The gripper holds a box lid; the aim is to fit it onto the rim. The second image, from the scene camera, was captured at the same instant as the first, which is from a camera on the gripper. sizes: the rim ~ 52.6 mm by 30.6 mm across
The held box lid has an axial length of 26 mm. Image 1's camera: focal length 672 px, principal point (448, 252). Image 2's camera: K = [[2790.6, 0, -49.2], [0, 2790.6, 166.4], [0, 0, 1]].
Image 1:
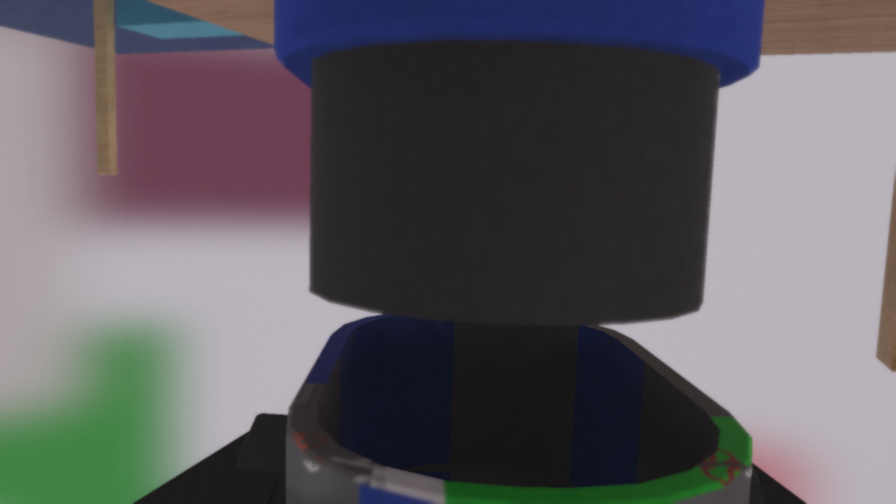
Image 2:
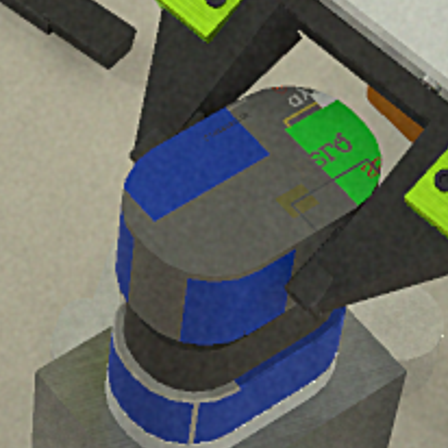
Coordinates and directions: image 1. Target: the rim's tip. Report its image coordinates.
(486, 267)
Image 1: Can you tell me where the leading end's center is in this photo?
(496, 365)
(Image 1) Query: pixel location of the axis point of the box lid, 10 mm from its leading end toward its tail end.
(492, 459)
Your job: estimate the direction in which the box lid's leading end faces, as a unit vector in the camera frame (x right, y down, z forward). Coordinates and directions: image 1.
[0.03, -0.99, -0.11]
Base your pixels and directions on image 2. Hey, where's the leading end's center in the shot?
(241, 249)
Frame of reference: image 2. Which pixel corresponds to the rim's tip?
(236, 269)
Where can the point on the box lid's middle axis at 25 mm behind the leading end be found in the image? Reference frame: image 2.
(252, 182)
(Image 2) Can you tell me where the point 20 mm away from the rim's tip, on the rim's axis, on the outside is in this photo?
(244, 216)
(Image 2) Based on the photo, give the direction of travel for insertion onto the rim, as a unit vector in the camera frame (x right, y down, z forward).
[-0.01, 0.60, 0.80]
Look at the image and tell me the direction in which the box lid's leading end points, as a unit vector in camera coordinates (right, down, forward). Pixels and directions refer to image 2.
[-0.01, 0.60, 0.80]
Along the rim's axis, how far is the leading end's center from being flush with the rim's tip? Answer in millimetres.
10 mm
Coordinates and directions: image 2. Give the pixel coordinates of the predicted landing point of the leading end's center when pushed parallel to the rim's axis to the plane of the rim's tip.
(237, 275)
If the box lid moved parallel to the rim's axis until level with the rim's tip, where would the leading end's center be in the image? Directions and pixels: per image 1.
(500, 266)
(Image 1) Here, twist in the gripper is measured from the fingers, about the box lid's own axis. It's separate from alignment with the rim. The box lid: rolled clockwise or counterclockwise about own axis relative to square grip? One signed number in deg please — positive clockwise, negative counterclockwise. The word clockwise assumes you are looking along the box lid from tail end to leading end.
+7.1
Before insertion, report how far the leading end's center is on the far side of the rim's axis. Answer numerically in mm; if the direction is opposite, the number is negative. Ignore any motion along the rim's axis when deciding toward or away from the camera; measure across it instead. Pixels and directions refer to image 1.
+1
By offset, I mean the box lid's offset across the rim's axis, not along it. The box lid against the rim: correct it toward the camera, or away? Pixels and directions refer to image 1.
toward the camera
